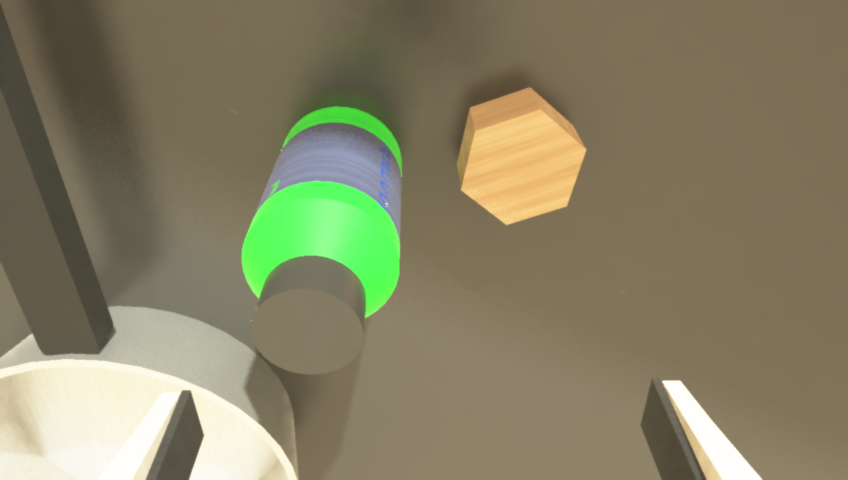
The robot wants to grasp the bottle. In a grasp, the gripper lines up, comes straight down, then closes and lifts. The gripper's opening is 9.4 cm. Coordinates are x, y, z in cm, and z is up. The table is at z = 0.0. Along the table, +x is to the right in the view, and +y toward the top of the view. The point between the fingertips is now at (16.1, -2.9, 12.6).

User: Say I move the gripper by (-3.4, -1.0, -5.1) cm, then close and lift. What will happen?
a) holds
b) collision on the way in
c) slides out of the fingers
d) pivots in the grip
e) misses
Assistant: a
